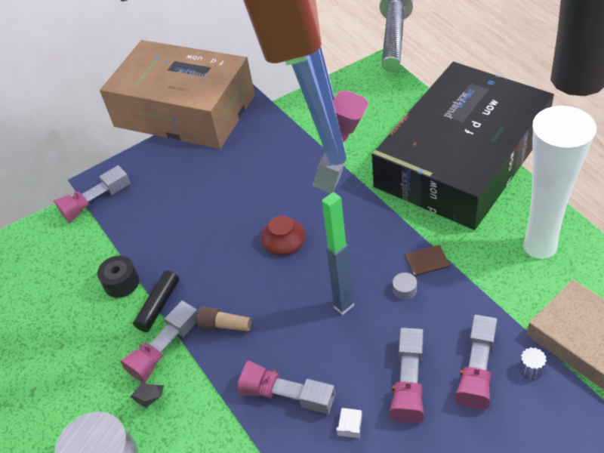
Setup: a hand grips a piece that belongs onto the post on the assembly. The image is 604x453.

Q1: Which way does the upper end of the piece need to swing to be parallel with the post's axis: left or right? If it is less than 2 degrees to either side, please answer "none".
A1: left

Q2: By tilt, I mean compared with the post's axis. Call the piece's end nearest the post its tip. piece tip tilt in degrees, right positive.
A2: -16.7

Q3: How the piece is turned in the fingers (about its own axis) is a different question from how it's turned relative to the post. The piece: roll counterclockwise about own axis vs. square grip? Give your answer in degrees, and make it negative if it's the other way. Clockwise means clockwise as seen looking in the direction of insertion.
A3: -24.1

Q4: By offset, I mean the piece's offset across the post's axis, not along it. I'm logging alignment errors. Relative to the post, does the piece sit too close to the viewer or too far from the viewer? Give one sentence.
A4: It sits too far from the viewer.

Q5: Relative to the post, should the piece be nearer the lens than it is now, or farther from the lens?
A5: Nearer

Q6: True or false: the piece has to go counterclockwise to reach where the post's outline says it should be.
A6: False.

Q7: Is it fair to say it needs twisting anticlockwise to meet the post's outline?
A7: No

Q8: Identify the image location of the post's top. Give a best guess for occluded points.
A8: (331, 199)

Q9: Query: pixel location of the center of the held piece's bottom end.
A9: (326, 182)

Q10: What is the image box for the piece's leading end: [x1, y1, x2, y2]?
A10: [312, 170, 340, 194]

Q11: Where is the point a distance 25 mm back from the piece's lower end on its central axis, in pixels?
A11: (334, 156)

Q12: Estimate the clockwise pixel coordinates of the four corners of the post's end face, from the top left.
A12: (321, 200), (333, 192), (341, 197), (329, 206)

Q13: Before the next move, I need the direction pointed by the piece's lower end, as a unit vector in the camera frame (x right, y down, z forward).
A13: [-0.18, 0.64, 0.75]

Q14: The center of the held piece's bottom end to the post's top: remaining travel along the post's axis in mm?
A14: 12.7 mm

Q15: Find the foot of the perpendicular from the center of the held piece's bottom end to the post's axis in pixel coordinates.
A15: (330, 186)

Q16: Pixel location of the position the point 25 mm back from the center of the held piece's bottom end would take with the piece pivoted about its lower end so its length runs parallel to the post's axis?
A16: (323, 156)

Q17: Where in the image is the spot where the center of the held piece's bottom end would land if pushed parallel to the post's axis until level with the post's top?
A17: (327, 194)
